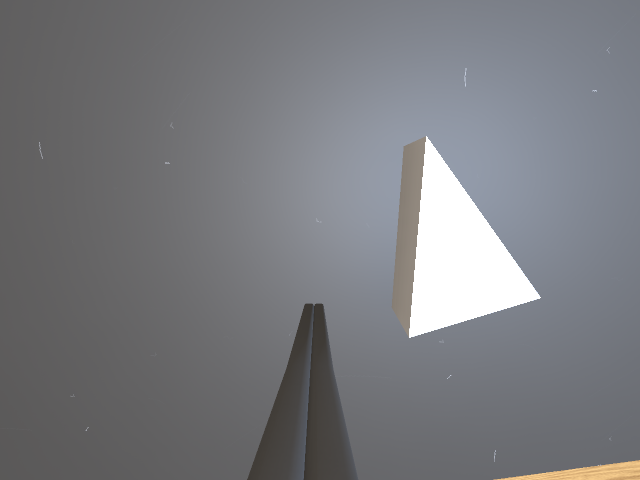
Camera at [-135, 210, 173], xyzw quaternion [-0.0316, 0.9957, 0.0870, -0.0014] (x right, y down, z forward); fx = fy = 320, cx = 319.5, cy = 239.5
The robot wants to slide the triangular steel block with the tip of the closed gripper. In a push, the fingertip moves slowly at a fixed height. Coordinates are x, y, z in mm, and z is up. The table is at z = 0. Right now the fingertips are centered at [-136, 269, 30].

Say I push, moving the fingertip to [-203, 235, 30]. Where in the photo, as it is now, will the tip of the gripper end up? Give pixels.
[464, 248]

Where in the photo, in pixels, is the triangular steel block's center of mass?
[443, 252]

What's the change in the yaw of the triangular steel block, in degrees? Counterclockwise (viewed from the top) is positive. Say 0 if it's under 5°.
0
